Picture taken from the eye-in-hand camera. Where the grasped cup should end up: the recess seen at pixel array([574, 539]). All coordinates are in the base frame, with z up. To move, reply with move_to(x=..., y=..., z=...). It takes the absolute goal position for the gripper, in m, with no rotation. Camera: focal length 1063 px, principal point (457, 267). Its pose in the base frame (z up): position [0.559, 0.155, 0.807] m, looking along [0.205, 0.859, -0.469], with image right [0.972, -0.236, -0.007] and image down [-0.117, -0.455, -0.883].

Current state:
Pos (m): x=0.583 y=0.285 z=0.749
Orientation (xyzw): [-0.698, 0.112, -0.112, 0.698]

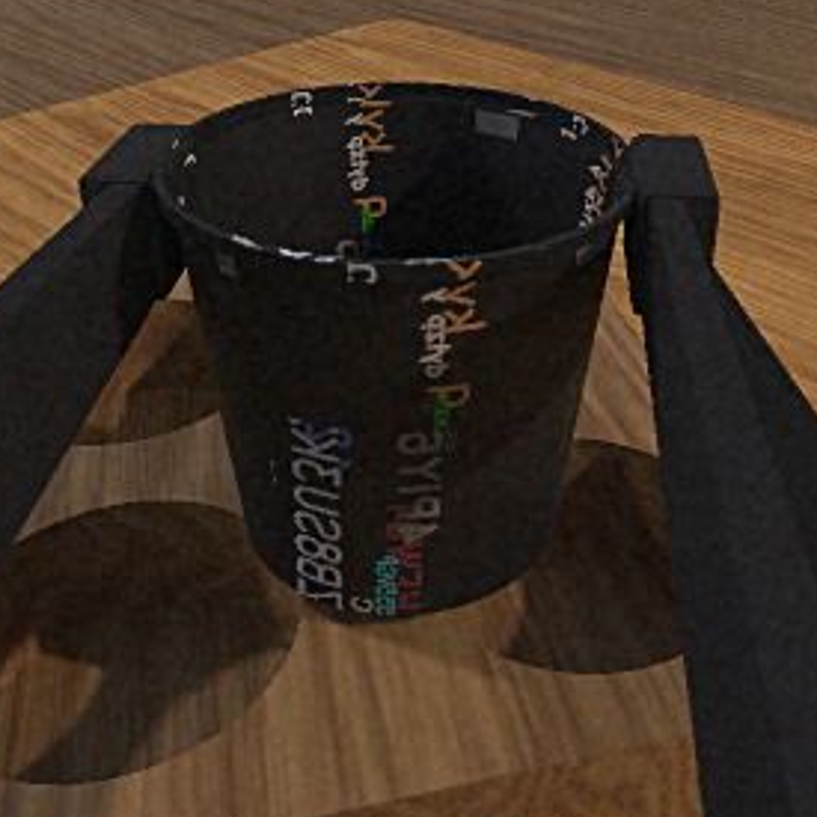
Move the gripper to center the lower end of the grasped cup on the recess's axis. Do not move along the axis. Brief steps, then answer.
Now at x=0.583 y=0.285 z=0.749
Move by x=0.023 y=-0.011 z=0.000
x: 0.583 + 0.023 = 0.606
y: 0.285 - 0.011 = 0.274
z: 0.749 + 0.000 = 0.749
So: move_to(x=0.606, y=0.274, z=0.749)
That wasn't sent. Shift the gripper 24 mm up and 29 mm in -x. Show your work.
Now at x=0.583 y=0.285 z=0.749
Move by x=-0.029 y=0.000 z=0.024
x: 0.583 - 0.029 = 0.554
y: 0.285 + 0.000 = 0.285
z: 0.749 + 0.024 = 0.773
So: move_to(x=0.554, y=0.285, z=0.773)
